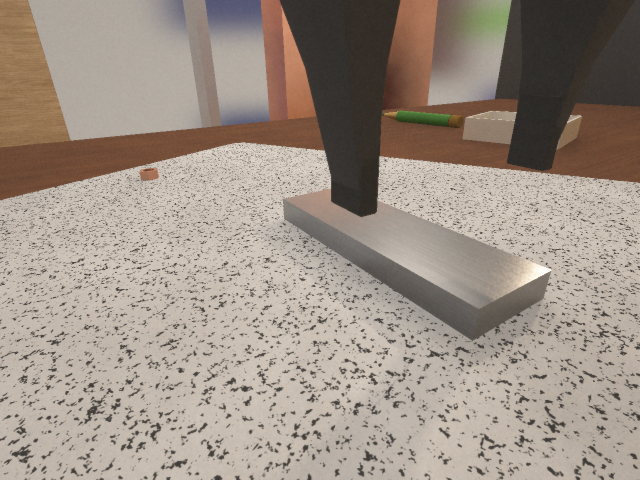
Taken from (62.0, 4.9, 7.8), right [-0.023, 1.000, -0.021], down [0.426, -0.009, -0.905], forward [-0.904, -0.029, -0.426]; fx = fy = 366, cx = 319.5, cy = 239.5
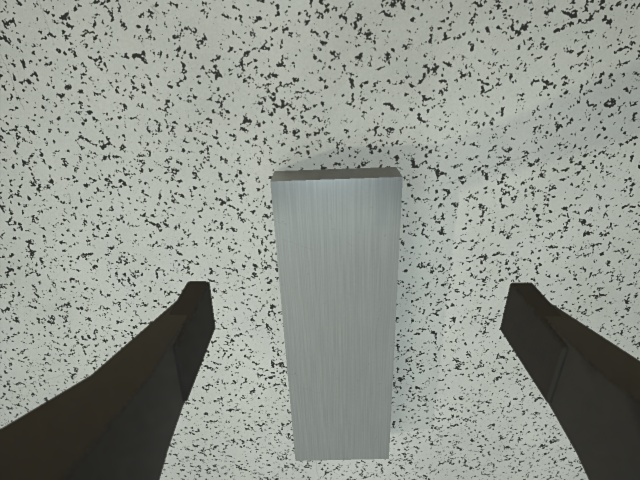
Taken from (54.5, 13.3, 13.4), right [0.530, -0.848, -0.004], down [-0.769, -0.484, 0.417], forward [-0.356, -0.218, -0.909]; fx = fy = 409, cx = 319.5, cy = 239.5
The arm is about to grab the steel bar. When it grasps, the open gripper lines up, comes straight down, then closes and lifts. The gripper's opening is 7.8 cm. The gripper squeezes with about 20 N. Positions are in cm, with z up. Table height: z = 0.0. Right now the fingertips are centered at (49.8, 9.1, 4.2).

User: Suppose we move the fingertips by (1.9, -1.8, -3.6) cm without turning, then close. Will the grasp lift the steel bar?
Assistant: No

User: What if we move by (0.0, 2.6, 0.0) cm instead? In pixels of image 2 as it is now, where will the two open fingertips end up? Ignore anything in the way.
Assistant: (120, 259) and (427, 260)

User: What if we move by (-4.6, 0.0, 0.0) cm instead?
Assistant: (148, 410) and (401, 411)

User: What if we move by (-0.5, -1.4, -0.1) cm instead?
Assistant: (252, 336) and (528, 338)

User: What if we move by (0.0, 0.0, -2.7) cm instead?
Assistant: (233, 259) and (470, 260)

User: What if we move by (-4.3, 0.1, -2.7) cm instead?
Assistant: (177, 348) and (391, 349)

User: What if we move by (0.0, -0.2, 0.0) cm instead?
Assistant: (221, 309) and (510, 310)
